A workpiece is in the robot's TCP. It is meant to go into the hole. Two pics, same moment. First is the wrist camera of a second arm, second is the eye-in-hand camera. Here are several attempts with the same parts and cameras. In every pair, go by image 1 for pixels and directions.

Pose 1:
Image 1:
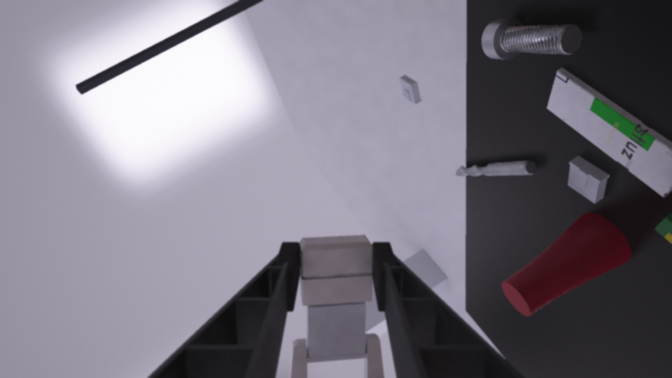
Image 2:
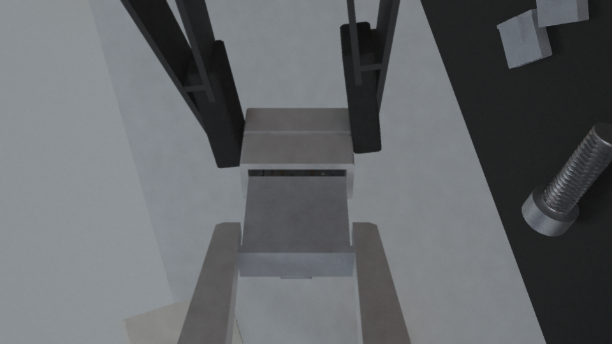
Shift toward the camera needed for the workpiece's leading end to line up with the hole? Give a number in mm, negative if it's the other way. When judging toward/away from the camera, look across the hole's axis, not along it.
0.0
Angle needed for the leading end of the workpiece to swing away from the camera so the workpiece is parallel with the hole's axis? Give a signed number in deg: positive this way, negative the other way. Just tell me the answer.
0
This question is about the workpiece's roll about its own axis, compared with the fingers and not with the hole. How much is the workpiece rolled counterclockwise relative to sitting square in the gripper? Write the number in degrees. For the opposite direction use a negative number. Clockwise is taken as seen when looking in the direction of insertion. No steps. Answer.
0
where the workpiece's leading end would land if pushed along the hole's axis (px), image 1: (335, 296)

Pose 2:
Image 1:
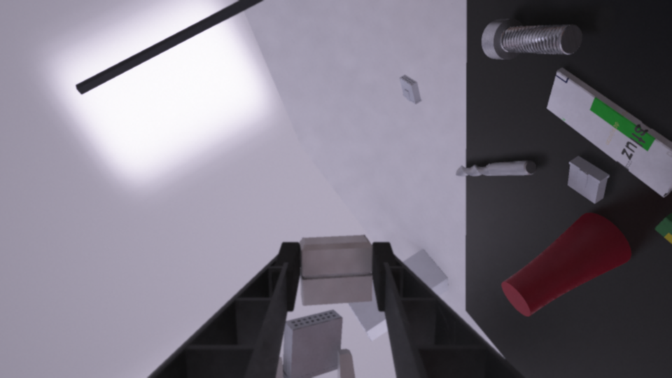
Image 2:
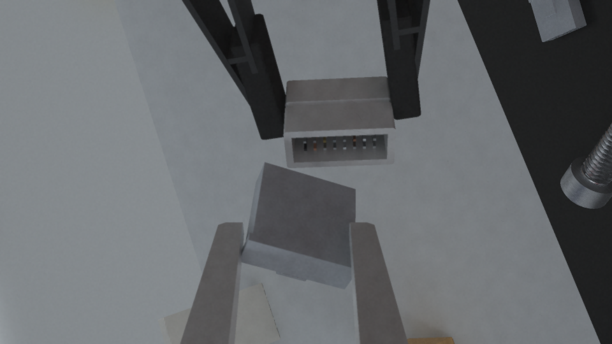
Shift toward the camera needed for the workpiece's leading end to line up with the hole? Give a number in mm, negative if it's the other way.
+1.4
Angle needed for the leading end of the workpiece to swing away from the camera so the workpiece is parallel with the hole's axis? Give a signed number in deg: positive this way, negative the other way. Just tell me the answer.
+1
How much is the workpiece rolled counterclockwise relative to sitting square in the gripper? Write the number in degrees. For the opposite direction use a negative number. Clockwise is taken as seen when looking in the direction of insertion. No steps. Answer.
-20
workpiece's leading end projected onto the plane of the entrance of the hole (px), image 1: (313, 295)

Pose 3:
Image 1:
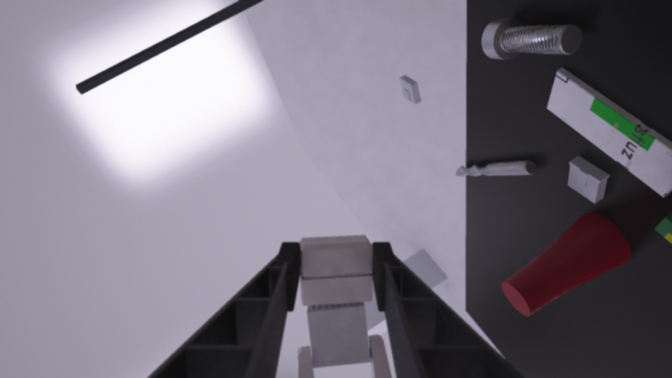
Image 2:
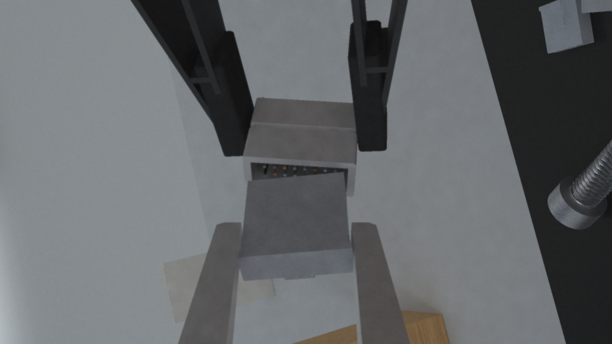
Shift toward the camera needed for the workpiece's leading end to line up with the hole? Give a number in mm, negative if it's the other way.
-0.1
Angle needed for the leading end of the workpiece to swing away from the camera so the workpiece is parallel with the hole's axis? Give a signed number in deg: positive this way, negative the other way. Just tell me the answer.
-3
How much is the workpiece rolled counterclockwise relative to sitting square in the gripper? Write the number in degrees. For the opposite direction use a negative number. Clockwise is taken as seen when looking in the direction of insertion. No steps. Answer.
+7
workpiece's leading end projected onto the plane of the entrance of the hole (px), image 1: (335, 296)

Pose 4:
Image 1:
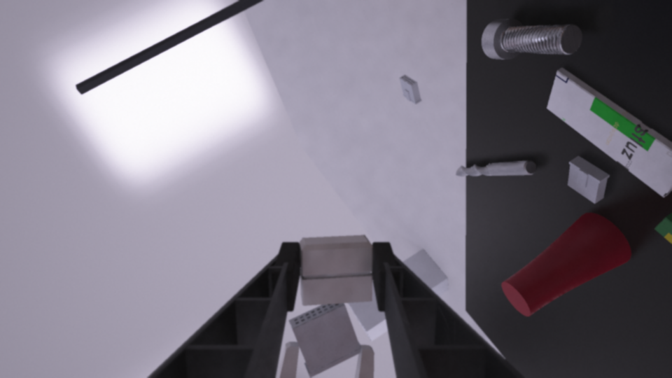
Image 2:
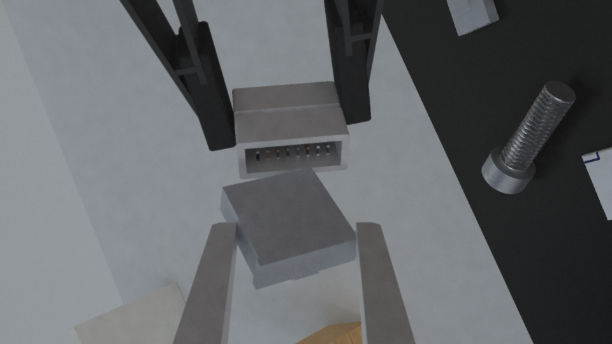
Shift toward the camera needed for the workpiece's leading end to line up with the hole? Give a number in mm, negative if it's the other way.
+1.4
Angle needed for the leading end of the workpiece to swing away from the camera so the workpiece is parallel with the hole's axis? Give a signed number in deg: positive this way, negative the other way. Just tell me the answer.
+6
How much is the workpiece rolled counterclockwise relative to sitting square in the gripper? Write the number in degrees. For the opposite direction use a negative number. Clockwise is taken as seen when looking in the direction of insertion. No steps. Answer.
-10
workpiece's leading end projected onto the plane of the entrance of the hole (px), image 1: (316, 295)
